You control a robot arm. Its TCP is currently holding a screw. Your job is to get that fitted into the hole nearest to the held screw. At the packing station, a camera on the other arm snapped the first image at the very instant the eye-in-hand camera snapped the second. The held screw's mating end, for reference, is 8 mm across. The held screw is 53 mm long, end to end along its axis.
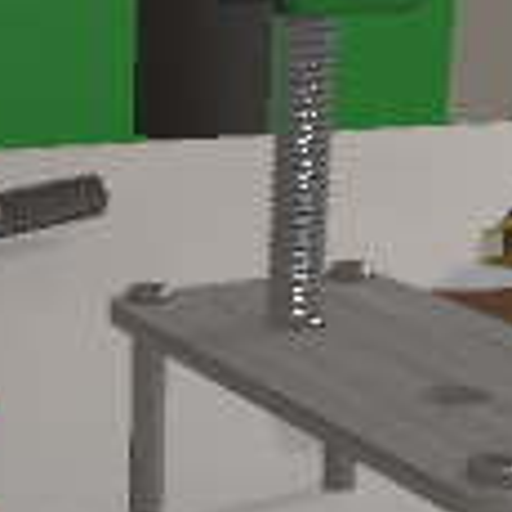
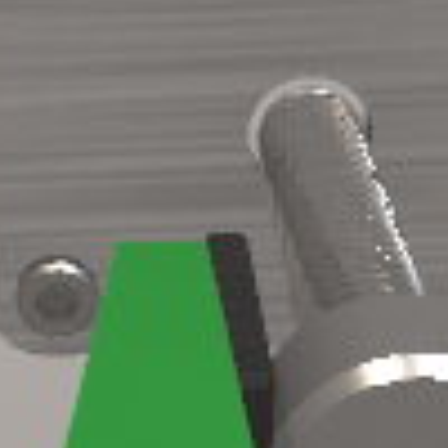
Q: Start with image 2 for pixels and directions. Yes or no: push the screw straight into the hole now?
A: Yes. It's lined up and straight, so slide it straight in.
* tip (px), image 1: (293, 321)
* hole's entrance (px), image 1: (292, 322)
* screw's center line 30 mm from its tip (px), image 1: (304, 86)
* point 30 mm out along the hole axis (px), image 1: (303, 88)
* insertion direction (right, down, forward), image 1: [0.03, 0.91, 0.41]
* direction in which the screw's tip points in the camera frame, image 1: [0.02, 0.92, 0.40]
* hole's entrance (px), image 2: (309, 136)
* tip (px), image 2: (309, 135)
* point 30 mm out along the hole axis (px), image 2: (364, 309)
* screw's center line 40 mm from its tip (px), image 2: (382, 382)
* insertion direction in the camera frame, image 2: [0.00, -0.39, 0.92]
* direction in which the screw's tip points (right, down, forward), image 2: [0.01, -0.38, 0.92]
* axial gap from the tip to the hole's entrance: 0.0002 m
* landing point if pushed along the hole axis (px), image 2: (309, 134)
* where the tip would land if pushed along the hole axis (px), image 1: (293, 322)
